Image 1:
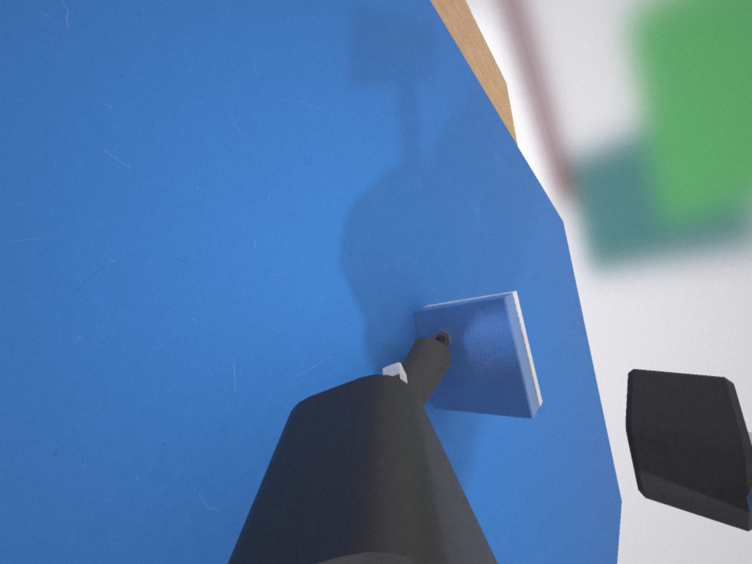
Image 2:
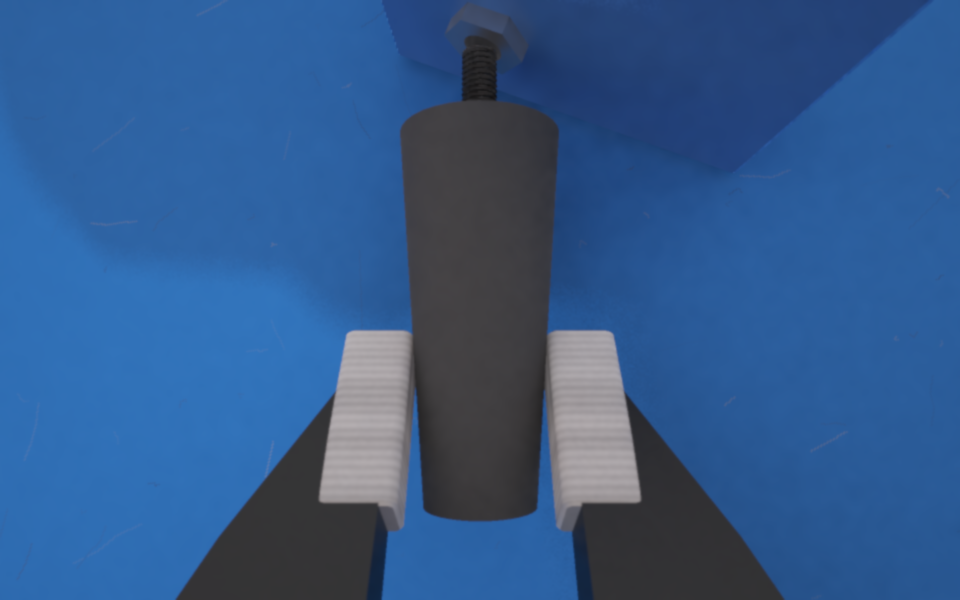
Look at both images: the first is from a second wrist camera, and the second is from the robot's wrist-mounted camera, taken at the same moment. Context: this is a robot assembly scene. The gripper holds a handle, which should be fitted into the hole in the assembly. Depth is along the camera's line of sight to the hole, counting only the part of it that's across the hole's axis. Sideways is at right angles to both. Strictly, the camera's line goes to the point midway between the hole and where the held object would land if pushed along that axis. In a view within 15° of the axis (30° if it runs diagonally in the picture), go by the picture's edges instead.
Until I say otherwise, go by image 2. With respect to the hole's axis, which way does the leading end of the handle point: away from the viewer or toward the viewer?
Away
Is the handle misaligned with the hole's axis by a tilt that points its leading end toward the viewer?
No
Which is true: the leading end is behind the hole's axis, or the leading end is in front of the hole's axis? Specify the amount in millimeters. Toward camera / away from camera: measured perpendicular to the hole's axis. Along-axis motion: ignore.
In front, 0.2 mm
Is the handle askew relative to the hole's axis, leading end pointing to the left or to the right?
Left
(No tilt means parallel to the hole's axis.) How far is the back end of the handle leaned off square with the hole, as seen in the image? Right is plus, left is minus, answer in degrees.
21.3°
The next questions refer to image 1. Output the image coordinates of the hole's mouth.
[440, 339]
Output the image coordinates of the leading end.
[439, 339]
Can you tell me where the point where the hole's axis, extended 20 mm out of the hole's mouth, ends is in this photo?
[425, 347]
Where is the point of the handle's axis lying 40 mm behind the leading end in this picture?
[414, 382]
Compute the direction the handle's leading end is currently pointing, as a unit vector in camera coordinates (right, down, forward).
[0.51, -0.47, 0.72]
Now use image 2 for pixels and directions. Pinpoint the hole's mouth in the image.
[482, 48]
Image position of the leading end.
[479, 53]
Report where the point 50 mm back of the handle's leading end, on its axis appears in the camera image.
[480, 353]
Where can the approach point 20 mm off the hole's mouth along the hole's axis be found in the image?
[437, 155]
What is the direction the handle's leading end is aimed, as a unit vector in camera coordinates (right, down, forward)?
[0.00, -0.99, 0.12]
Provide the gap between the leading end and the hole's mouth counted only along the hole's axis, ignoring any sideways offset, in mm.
1.1 mm
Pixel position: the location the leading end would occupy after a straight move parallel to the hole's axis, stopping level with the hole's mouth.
[481, 47]
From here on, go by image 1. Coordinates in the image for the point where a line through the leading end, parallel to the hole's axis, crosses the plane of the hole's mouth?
[440, 339]
